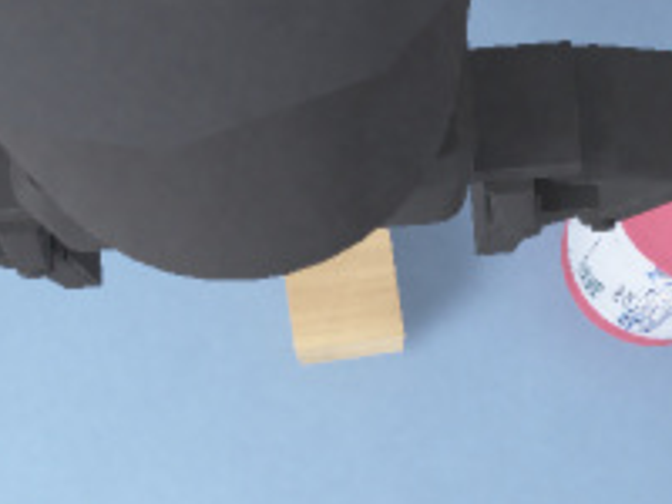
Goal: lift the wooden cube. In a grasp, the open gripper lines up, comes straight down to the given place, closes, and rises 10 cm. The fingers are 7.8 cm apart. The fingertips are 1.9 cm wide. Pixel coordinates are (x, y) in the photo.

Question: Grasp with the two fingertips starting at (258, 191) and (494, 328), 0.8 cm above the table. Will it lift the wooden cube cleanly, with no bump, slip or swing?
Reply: No.
